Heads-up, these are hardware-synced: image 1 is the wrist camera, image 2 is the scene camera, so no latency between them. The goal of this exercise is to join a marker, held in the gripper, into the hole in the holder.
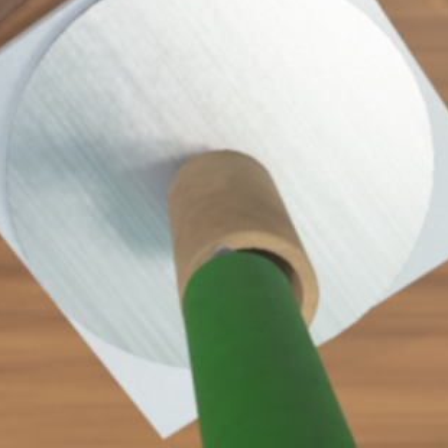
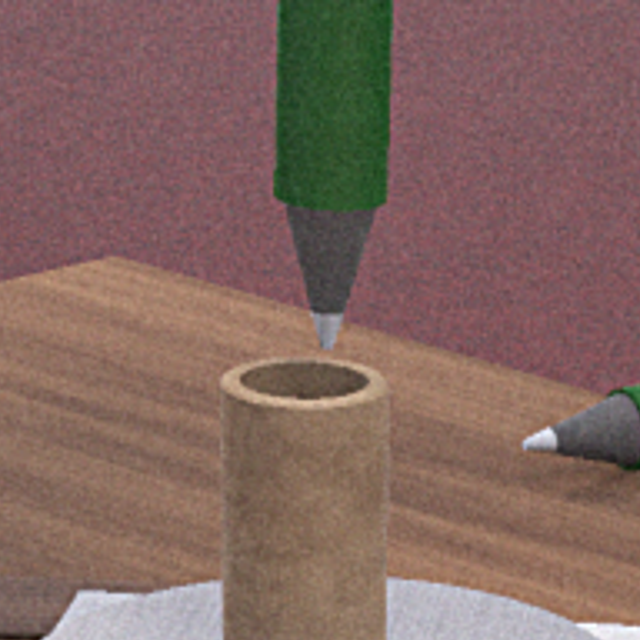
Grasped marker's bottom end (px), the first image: [222, 250]
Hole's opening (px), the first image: [249, 298]
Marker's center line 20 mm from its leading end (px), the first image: [238, 308]
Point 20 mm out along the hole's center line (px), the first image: [268, 366]
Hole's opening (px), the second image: [304, 380]
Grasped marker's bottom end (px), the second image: [326, 347]
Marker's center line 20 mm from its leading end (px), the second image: [330, 188]
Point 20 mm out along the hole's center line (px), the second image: [304, 219]
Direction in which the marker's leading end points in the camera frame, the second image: [-0.08, 0.93, 0.37]
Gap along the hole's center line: 1.6 mm
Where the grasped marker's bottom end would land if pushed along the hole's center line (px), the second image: [326, 360]
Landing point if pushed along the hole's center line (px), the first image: [221, 245]
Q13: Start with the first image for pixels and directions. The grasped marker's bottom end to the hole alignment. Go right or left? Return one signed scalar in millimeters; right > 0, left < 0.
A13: 2.0
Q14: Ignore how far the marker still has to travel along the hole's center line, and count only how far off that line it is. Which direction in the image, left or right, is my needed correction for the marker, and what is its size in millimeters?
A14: Right, 2.0 mm
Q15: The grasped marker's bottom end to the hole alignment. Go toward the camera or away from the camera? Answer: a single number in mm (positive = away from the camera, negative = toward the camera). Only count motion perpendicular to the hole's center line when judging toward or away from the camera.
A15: 8.9
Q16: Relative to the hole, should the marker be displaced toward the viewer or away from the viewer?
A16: Away from the viewer
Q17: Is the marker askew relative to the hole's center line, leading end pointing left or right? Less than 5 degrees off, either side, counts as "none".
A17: none
